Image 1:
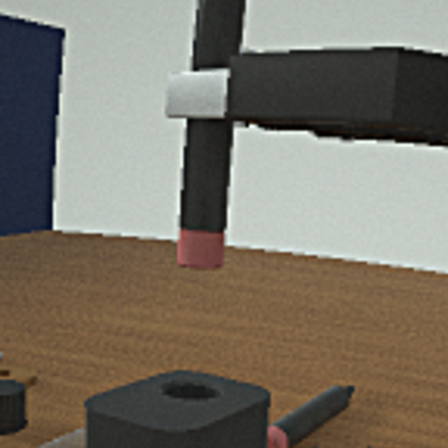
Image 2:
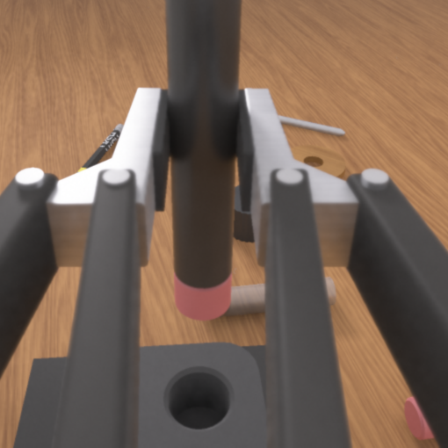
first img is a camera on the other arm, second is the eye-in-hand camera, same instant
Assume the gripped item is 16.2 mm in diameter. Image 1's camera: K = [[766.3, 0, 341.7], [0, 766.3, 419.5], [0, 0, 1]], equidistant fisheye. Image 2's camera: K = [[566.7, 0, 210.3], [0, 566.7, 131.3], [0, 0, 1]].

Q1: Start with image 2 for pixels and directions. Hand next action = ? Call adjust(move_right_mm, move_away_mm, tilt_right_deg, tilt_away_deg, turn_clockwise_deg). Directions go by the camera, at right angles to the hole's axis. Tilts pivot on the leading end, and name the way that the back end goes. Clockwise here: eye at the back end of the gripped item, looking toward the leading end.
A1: adjust(-1.2, 0.1, 0, 0, 0)
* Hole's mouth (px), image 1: (191, 389)
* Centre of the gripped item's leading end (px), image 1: (200, 266)
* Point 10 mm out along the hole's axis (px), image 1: (193, 362)
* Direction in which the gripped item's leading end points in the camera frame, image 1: [-0.09, 0.94, 0.32]
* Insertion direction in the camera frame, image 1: [-0.09, 0.94, 0.32]
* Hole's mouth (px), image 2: (199, 396)
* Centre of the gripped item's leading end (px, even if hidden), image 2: (202, 300)
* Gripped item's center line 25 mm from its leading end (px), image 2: (202, 233)
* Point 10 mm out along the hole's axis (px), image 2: (199, 377)
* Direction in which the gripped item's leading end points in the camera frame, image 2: [-0.01, 0.87, 0.50]
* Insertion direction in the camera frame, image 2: [-0.01, 0.87, 0.50]
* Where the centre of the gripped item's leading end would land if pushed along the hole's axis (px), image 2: (202, 397)
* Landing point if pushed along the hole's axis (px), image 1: (194, 389)
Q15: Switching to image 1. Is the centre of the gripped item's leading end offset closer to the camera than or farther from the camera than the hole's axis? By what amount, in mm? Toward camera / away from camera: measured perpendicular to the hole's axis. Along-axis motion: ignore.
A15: 1 mm farther
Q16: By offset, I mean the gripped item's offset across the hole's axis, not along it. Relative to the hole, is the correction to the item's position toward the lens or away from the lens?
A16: Toward the lens
